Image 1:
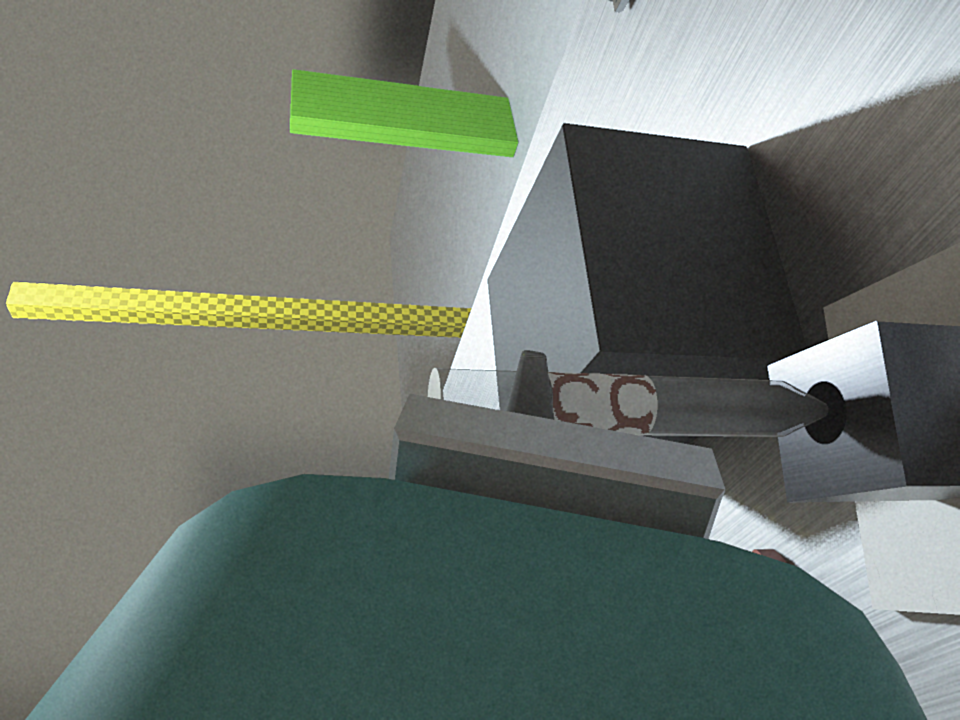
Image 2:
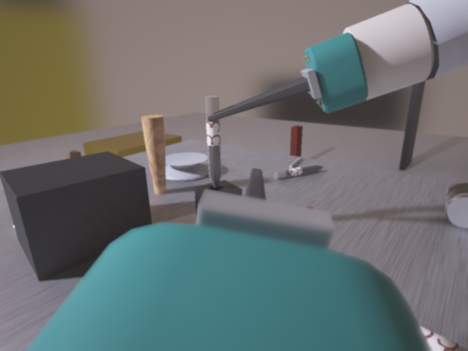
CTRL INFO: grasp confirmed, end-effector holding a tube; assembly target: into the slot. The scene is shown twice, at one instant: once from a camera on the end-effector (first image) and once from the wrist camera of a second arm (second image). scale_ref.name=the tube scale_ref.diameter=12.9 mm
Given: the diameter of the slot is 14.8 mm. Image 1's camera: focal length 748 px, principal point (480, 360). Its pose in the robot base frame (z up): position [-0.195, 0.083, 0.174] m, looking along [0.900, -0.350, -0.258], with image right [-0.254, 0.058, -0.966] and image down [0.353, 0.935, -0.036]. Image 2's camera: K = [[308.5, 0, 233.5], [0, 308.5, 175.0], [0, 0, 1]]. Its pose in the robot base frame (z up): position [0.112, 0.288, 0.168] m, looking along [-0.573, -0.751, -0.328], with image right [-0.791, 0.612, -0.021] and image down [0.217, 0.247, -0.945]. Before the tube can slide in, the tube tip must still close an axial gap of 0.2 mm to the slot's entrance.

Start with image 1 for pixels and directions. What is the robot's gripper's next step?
It's lined up and straight, so push it straight in.
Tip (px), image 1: (823, 409)
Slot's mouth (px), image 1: (823, 412)
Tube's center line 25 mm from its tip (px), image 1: (728, 407)
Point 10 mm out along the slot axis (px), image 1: (786, 411)
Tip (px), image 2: (216, 187)
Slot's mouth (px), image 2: (216, 187)
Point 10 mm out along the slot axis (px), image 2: (215, 178)
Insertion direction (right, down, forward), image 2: [0.02, 0.94, 0.33]
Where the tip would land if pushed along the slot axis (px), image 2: (216, 187)
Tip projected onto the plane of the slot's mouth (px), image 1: (824, 409)
